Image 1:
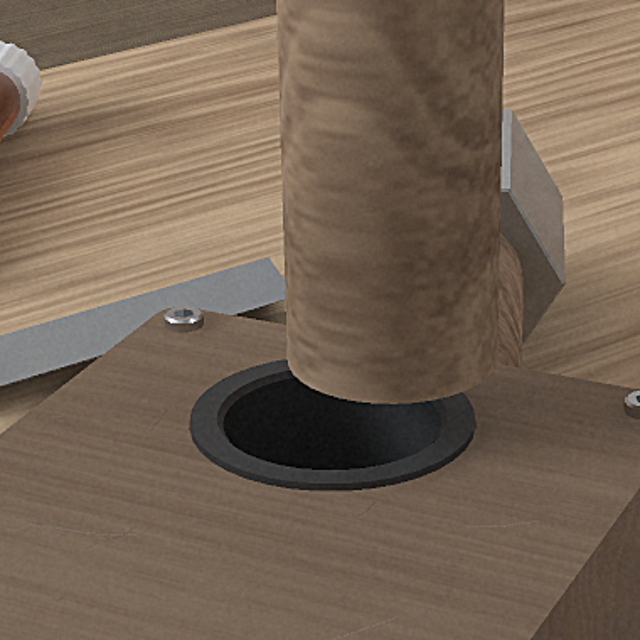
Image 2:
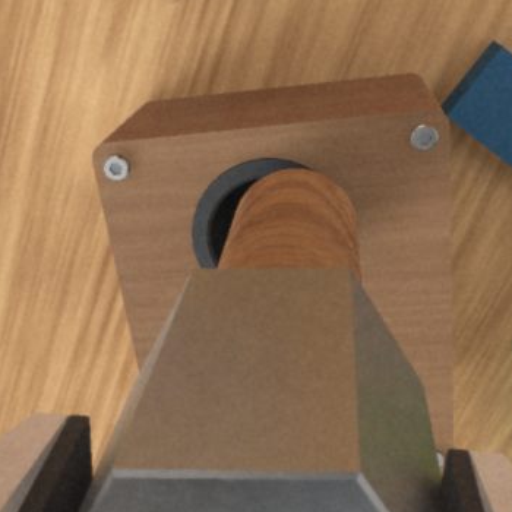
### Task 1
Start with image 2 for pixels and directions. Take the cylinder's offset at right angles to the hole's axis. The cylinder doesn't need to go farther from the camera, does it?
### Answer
Yes, it does.

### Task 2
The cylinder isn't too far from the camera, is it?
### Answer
No, it isn't.

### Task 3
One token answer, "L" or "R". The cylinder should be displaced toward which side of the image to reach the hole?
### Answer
L

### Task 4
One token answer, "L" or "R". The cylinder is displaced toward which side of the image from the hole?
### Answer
R

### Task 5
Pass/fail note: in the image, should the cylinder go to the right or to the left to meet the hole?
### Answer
To the left
